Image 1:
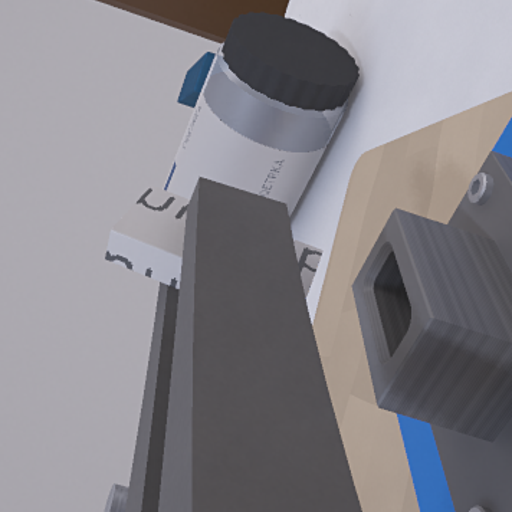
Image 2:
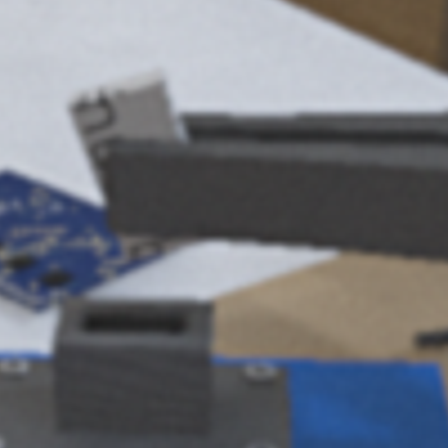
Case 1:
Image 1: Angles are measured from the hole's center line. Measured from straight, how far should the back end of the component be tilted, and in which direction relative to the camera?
18°, toward the camera

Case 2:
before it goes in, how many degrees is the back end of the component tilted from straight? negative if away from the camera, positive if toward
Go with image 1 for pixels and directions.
-18°

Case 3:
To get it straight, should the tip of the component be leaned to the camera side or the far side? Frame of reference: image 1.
Lean it 18° to the far side.

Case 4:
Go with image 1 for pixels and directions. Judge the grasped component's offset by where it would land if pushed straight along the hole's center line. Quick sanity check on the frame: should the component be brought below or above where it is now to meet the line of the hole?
Above

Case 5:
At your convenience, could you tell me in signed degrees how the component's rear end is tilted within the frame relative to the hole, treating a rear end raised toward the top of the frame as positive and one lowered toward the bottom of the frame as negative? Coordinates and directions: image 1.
+4°

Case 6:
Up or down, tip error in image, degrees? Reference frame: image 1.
Down 4°

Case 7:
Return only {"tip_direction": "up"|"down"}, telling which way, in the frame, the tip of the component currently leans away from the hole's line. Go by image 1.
{"tip_direction": "down"}

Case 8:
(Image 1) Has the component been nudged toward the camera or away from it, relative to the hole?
Toward it
